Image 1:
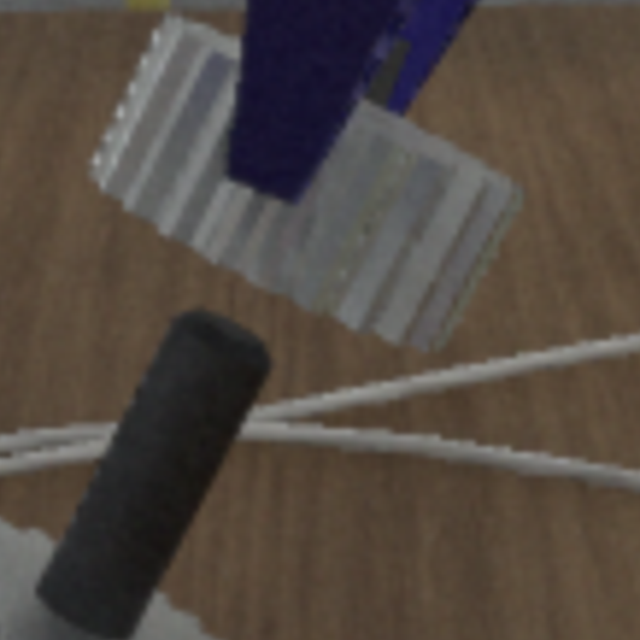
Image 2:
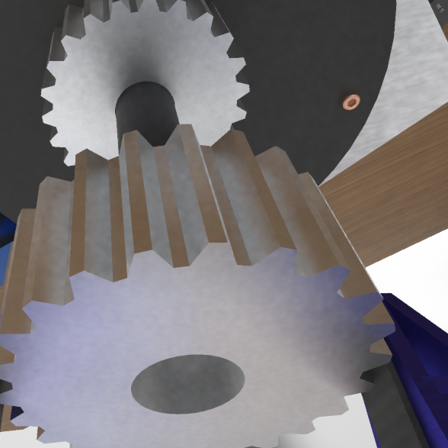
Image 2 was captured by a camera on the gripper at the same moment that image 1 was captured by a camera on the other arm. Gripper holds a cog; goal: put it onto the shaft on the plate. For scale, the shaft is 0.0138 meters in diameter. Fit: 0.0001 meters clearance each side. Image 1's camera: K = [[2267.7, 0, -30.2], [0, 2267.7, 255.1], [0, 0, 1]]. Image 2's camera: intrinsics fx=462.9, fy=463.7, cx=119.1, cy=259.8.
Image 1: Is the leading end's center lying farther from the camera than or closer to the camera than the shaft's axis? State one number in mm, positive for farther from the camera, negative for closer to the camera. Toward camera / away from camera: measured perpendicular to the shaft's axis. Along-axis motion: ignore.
0.4

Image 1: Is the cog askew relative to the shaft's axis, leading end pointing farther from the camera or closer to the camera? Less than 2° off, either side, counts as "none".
none
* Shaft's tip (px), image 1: (230, 327)
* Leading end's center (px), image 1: (265, 256)
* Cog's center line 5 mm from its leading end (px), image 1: (283, 219)
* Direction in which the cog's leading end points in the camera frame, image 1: [-0.43, 0.88, 0.20]
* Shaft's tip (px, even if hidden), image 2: (164, 224)
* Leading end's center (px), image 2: (168, 266)
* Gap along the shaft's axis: 9.8 mm
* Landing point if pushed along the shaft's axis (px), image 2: (161, 225)
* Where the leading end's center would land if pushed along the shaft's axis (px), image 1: (229, 325)
